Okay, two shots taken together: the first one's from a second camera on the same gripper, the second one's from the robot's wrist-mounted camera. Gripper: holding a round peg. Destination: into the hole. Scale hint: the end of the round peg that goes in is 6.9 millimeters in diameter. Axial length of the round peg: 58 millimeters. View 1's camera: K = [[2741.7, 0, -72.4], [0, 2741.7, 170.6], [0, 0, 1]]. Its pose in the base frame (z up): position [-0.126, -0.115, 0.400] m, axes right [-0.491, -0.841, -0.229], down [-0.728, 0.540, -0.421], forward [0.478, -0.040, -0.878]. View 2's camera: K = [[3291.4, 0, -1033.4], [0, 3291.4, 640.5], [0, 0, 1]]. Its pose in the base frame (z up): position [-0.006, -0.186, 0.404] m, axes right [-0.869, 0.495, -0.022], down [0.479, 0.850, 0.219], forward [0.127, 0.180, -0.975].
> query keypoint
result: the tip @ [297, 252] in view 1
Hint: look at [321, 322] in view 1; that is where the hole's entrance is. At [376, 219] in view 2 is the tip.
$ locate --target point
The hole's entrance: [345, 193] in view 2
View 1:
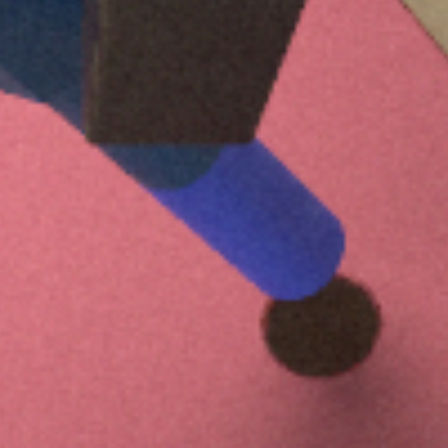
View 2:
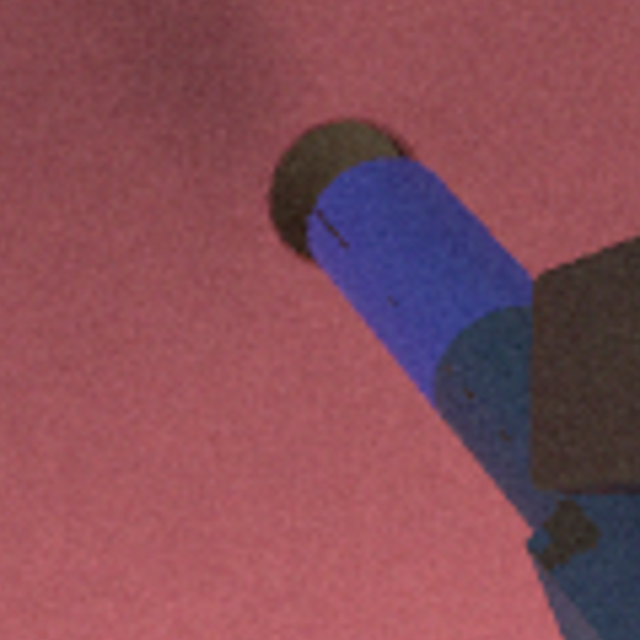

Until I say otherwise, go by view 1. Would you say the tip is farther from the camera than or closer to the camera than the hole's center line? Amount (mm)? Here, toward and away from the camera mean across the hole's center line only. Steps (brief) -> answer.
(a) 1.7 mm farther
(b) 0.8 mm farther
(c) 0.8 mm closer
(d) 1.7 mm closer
View 1: tip at [297, 252], hole at [321, 322]
View 2: tip at [376, 219], hole at [345, 193]
Let g be the gap along the axis, d the offset away from view 1's camera, and s the offset to the right in view 1
s ≈ -0.3 mm
In view 1 it looks 4.8 mm out along the axis: 0.39 g + 0.92 d = 4.8
In view 2 it looks 1.8 mm out along the axis: 0.37 g - 0.86 d - 0.36 s = 1.8
Solving: g = 8.4 mm, d = 1.7 mm
Final answer: a

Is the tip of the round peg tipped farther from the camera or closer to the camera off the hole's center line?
closer

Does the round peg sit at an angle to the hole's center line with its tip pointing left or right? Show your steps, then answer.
Tip at [297, 252]
30 mm back along its center line: [85, 56]
If it were straight, that would be at [237, 37]
The difference has a component of 152.4 px left
At about 18.01 px/mm, that's 152.4 / 18.01 = 8.5 mm
Its back end leans asin(8.5 / 30) = 16° that way, so its tip points right
Final answer: right

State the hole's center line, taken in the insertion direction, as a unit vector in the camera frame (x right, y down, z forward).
[0.23, 0.42, 0.88]

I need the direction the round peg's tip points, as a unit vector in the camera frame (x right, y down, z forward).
[0.50, 0.39, 0.77]

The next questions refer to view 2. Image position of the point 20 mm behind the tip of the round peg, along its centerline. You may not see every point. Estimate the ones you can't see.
[523, 388]

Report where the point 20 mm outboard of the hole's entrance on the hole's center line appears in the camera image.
[510, 231]

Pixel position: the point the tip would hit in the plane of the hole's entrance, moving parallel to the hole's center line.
[313, 204]

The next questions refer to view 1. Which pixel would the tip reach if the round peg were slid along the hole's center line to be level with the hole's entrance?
[311, 301]

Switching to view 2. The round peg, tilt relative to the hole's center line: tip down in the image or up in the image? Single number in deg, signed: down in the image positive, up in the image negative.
-17

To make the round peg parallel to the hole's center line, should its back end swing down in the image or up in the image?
up
